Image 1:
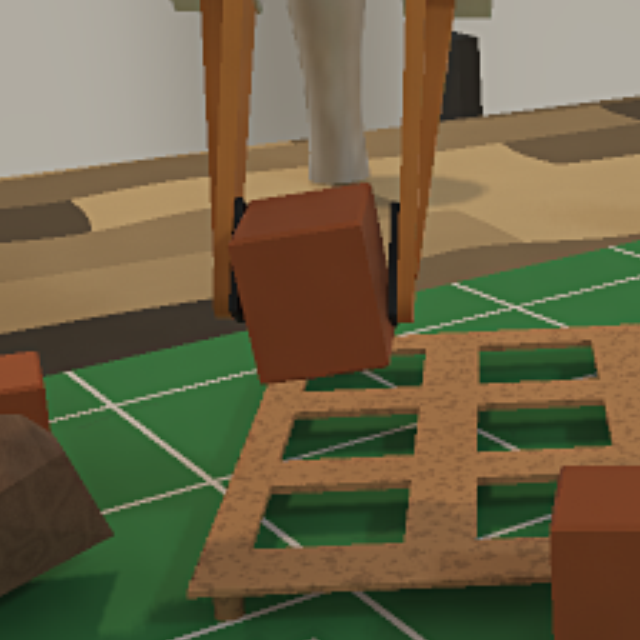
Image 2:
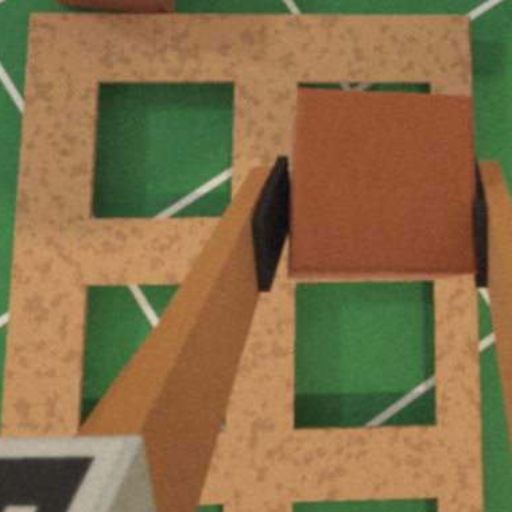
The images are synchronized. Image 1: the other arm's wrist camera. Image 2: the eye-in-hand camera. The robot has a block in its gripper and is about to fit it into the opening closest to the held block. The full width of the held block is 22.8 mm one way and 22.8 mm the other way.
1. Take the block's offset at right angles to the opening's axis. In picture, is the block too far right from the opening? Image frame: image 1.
Yes

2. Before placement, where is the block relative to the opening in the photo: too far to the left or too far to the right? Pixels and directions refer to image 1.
It's too far to the right.

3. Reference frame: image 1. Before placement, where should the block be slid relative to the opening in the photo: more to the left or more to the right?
It should be slid more to the left.

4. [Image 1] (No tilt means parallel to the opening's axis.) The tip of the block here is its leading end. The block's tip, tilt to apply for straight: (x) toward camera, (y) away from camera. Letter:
x

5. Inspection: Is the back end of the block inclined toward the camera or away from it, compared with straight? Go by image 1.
The back end is inclined 4° toward the camera.

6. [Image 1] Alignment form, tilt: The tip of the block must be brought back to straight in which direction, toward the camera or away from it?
The tip must be brought back 4° toward the camera.

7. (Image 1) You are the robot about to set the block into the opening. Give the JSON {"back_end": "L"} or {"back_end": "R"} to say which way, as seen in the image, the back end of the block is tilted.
{"back_end": "L"}

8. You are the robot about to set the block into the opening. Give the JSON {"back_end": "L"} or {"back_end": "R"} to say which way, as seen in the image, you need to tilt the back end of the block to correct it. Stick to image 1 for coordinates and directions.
{"back_end": "R"}

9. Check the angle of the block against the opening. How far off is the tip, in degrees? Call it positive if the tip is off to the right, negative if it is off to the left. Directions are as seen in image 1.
+7°

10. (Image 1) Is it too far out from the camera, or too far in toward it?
Too far out from the camera, 12 mm.
